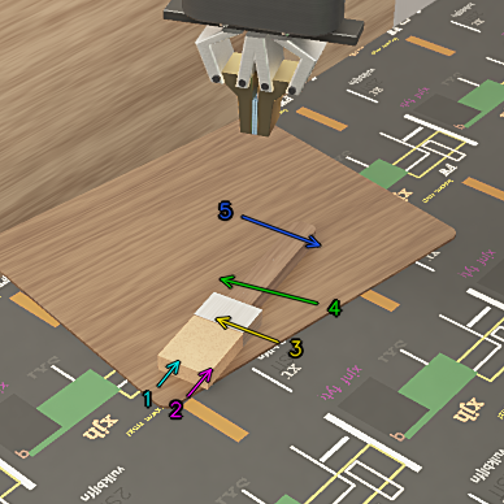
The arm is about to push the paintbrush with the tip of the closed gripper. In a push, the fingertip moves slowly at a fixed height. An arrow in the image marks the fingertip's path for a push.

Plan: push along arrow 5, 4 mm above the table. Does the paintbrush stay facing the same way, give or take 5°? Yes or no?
No
